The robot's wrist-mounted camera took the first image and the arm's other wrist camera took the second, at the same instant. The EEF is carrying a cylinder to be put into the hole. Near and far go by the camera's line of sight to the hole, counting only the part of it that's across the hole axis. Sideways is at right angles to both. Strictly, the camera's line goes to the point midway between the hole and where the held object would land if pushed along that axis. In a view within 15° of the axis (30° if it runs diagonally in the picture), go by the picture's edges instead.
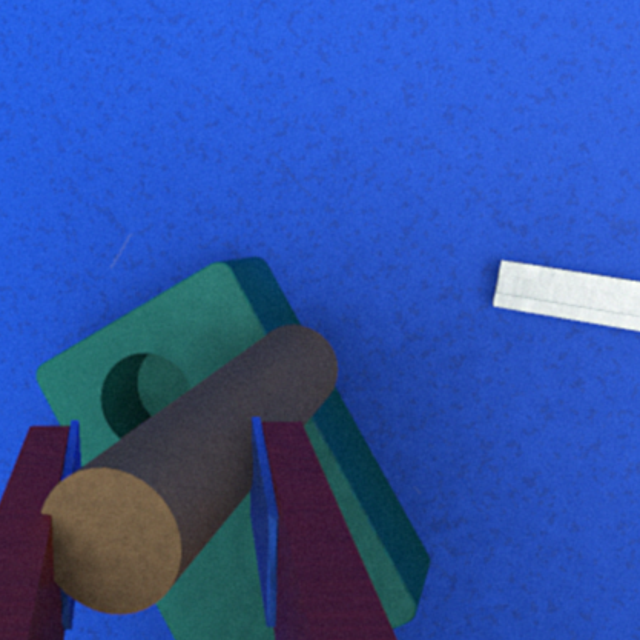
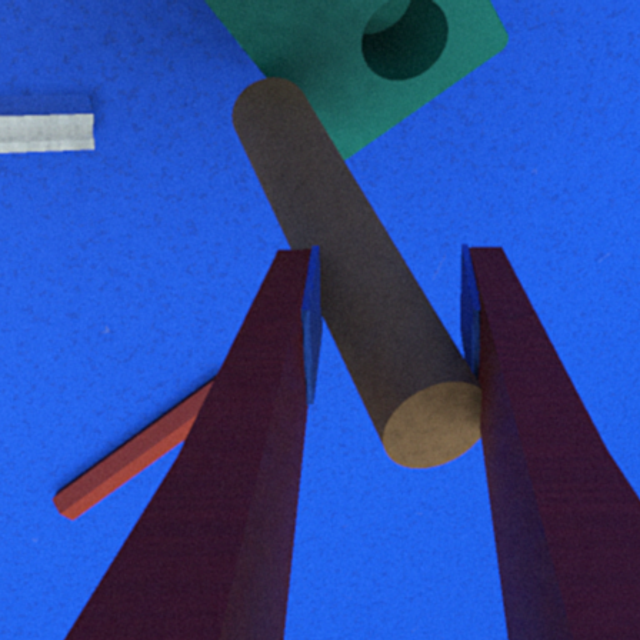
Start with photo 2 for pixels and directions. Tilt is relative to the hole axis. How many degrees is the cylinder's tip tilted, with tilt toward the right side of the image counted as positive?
-2°

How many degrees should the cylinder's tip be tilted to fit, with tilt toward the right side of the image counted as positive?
2°

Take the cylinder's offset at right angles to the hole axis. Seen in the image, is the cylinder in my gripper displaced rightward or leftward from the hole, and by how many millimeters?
Leftward, 27.9 mm

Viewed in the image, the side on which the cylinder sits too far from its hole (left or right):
Left

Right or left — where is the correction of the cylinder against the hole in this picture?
Right

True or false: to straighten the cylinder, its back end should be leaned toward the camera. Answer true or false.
false

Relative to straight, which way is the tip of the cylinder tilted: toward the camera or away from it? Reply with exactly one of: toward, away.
away

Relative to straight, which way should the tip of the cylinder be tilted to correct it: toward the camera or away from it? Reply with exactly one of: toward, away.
toward
